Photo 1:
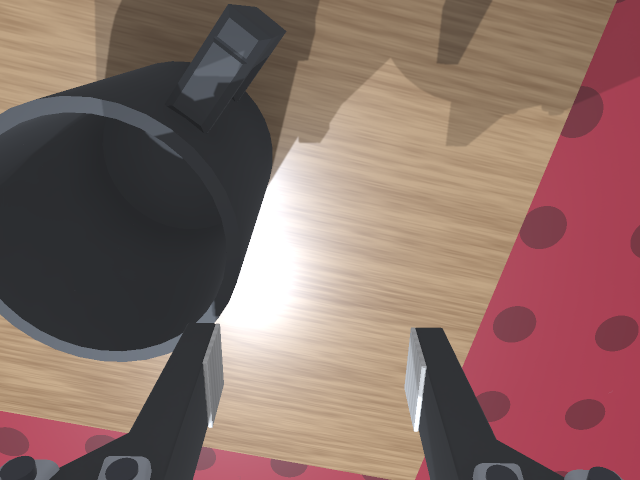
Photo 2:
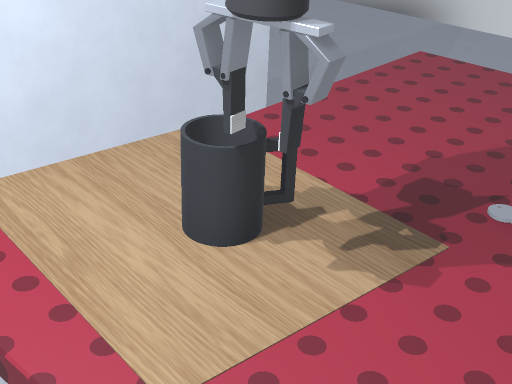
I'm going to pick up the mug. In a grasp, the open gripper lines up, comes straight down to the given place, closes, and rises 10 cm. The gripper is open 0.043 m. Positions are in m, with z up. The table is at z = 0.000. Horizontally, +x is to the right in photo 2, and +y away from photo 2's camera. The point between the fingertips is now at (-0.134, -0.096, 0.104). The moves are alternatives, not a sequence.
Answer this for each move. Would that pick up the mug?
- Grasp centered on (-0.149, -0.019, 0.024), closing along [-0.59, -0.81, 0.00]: Yes
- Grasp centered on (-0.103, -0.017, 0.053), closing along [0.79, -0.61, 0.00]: No
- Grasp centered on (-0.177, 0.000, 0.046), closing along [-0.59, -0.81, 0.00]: No
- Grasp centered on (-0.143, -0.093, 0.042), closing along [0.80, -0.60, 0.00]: No
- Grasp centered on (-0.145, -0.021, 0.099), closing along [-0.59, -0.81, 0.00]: No
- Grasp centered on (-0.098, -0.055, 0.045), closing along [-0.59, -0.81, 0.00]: No
